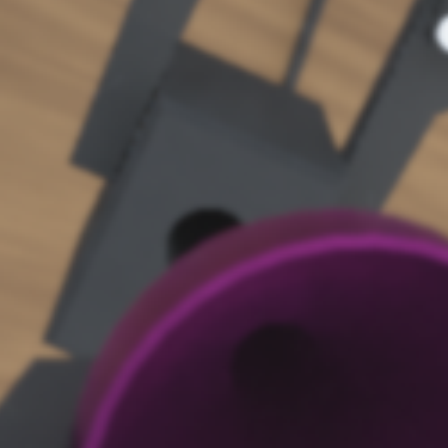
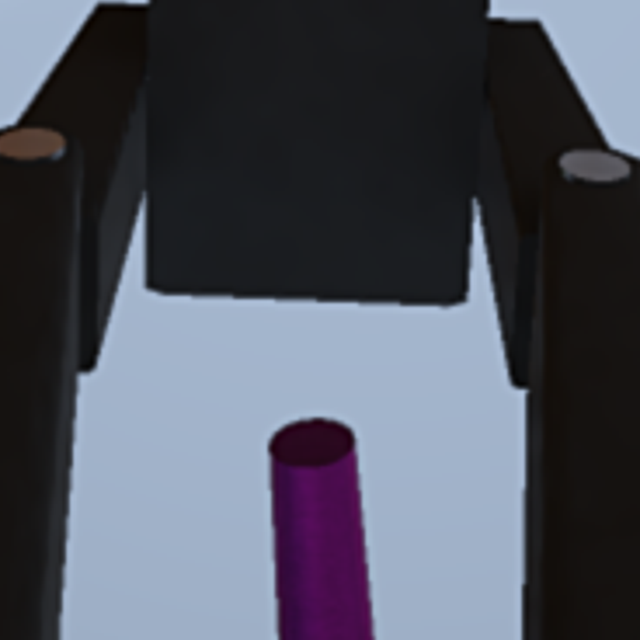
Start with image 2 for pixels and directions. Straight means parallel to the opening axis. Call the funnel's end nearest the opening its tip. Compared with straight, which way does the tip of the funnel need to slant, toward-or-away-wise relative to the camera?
Toward the camera
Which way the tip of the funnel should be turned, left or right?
It should be turned to the right.
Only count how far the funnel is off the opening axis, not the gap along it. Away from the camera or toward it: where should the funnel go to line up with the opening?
Away from it
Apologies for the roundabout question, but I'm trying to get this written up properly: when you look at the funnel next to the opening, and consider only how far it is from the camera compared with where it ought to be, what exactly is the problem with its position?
It's too close to the camera
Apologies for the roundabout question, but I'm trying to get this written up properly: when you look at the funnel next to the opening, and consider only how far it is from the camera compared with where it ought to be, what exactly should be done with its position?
Move it farther from the camera
